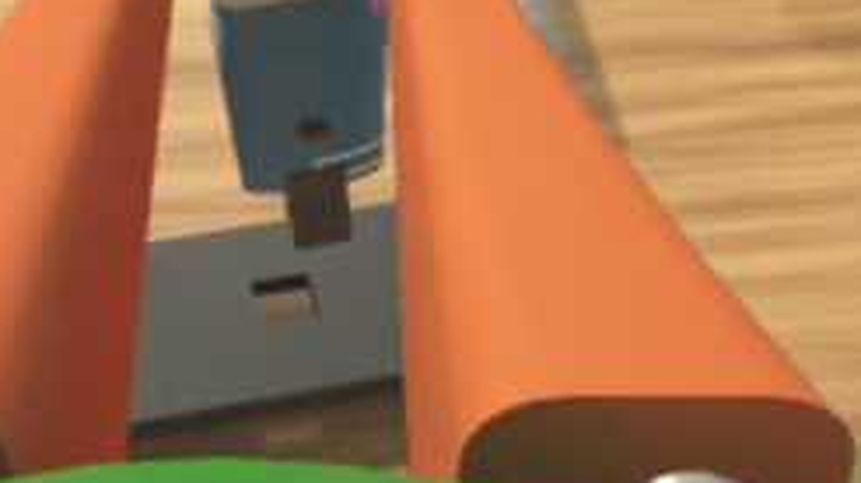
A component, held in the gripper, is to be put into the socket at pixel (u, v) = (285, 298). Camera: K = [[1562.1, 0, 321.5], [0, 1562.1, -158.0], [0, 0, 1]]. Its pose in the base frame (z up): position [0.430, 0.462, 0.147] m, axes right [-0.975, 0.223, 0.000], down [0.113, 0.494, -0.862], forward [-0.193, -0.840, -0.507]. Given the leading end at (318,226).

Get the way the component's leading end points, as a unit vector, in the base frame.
[-0.06, 0.02, -1.00]
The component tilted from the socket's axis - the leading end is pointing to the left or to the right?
Right
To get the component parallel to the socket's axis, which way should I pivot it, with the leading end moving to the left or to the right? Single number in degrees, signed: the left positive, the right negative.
3.7
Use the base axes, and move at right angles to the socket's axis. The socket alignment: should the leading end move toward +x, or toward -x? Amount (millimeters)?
+x, 2.2 mm
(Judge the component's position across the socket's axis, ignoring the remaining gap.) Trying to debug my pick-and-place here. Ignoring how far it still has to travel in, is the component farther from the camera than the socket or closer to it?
Closer
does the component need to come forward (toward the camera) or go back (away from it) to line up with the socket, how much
back, 7.6 mm
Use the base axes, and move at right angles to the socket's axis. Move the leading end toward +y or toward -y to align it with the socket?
-y
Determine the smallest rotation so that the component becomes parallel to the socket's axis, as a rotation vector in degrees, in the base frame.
[-1, -4, 0]
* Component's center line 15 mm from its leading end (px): (308,118)
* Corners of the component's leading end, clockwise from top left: (285,211), (340,201), (352,241), (295,252)
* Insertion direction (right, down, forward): [0.00, 0.86, 0.51]
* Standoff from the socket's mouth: 18.9 mm
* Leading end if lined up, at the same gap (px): (282,178)
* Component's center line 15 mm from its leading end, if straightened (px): (318,118)
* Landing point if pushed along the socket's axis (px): (318,348)
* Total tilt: 3.7°
